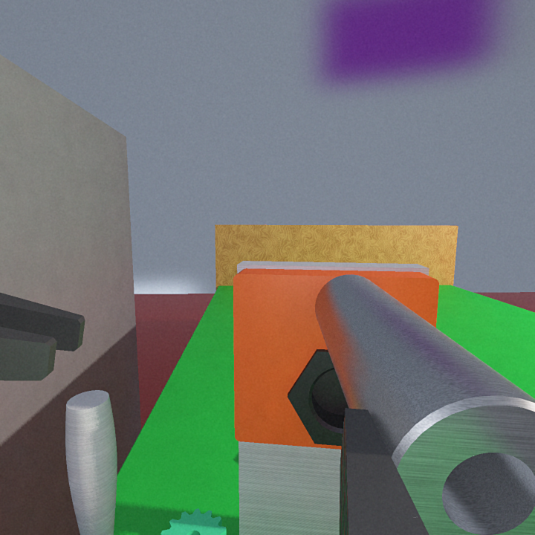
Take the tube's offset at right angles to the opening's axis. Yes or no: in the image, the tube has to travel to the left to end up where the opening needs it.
Yes
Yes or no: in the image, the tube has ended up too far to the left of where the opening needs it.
No
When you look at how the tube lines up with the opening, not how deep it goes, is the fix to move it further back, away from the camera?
Yes
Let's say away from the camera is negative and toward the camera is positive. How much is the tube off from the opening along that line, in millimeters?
+54.7 mm
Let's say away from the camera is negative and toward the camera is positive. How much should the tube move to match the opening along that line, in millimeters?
-54.7 mm
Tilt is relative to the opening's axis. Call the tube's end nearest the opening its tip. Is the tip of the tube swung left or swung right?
It's swung left.
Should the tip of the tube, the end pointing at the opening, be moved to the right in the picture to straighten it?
Yes
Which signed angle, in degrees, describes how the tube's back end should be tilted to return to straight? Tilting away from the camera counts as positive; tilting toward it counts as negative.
-2°
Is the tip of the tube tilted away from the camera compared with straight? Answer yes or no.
no
